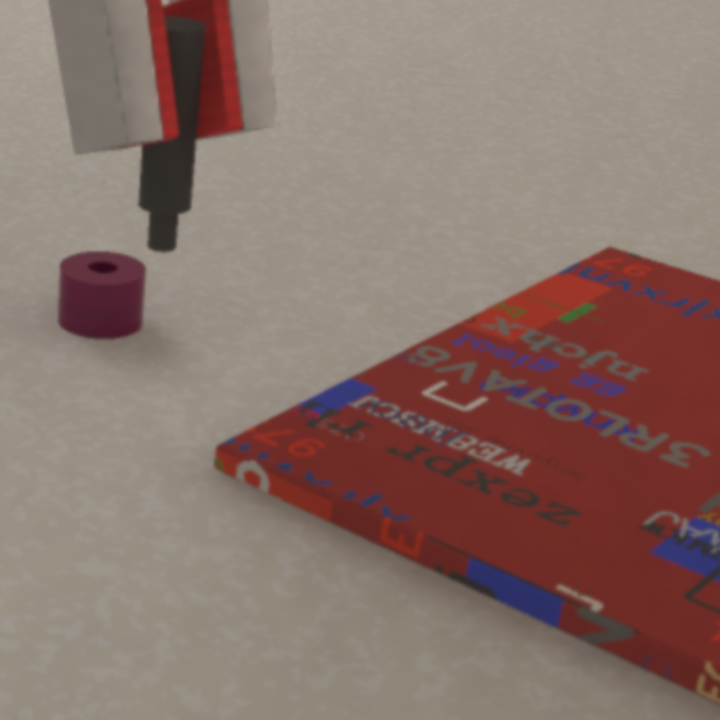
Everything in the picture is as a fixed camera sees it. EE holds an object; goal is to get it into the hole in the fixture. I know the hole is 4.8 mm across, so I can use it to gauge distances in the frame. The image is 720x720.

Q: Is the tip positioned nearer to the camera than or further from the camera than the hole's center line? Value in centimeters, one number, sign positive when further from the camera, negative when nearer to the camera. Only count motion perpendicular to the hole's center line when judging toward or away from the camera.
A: -1.62
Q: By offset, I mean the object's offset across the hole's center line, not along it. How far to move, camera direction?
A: 16.2 mm away from the camera.
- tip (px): (161, 247)
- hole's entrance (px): (103, 267)
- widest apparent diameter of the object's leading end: 29 px
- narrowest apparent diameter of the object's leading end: 11 px
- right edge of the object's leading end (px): (176, 248)
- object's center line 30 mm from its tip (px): (176, 39)
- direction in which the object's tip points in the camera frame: [-0.04, 0.90, 0.44]
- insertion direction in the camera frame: [-0.04, 0.90, 0.44]
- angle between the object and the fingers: 23.0°
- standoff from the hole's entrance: 1.03 cm
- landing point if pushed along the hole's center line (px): (157, 313)
